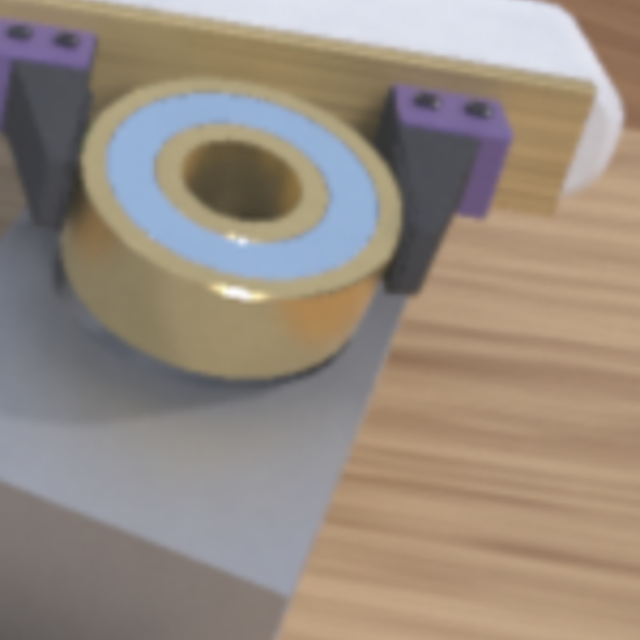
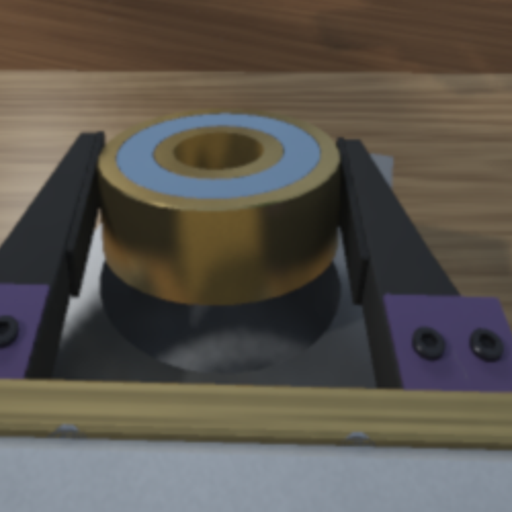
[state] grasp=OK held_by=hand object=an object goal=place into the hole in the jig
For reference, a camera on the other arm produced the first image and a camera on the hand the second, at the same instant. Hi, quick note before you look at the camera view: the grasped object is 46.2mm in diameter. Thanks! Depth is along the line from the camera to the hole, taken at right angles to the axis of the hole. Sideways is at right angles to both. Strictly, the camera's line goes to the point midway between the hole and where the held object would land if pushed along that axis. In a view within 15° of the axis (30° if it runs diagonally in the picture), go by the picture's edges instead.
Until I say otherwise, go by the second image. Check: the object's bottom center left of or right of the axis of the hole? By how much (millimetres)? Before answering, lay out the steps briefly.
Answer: Bottom at (220, 231), hole at (220, 273)
Gap along the axis ≈ 7.5 mm
Pushed straight in, it lands at (219, 263)
Its miss has a component of 0.9 px left
Scale that way ≈ 5.05 px/mm
Offset = 0.9 / 5.05 = 0.2 mm
=> Left, 0.2 mm

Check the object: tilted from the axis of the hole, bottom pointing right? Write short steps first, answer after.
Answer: Bottom at (220, 231)
10 mm back along its center line: (219, 183)
If it were straight, that would be at (222, 186)
The difference has a component of 3.1 px left
At about 5.17 px/mm, that's 3.1 / 5.17 = 0.6 mm
Its tail end leans asin(0.6 / 10) = 3° that way, so its bottom points right
=> Yes

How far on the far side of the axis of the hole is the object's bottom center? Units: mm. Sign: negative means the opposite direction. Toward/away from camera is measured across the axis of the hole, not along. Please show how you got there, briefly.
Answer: The second image: bottom at (220, 231), hole at (220, 273)
The first image: bottom at (211, 261), hole at (202, 287)
Let g be the gap along the axis, d the offset away from the second image's camera, and s the offset to the right in the second image
s ≈ -0.2 mm
In the second image it looks 7.7 mm out along the axis: 0.77 g + 0.64 d = 7.7
In the first image it looks 4.2 mm out along the axis: 0.8 g - 0.6 d - 0.05 s = 4.2
Solving: g = 7.5 mm, d = 3.0 mm
=> 3.0

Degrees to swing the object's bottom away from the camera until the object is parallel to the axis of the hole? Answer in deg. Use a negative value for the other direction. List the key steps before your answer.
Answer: Bottom at (220, 231)
10 mm back along its center line: (219, 183)
If it were straight, that would be at (222, 186)
The difference has a component of 3.7 px farther from the camera
At about 2.96 px/mm, that's 3.7 / 2.96 = 1.2 mm
Its tail end leans asin(1.2 / 10) = 7° that way, so its bottom points closer to the camera
=> 7

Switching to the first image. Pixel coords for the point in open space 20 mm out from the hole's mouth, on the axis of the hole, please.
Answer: (229, 183)

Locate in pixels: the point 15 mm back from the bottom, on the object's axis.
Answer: (238, 189)

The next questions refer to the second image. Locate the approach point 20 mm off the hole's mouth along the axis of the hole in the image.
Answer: (223, 184)

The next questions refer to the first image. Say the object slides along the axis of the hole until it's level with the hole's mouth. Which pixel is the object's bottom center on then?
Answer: (201, 299)
